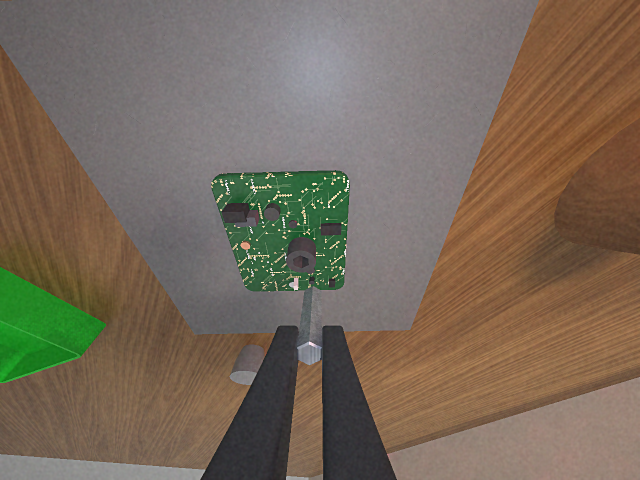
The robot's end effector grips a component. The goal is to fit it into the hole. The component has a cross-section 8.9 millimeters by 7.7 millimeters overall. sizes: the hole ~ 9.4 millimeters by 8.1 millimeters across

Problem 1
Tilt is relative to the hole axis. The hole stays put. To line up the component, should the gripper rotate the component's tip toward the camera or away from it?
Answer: Rotate the tip 22° toward the camera.

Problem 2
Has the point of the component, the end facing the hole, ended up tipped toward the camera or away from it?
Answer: Away from it

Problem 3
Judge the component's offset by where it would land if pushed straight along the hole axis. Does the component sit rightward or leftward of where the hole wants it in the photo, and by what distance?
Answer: Rightward, 7 mm

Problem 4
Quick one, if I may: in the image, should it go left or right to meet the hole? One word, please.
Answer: left

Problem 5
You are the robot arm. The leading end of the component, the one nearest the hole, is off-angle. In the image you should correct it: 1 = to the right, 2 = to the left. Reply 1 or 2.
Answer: 2
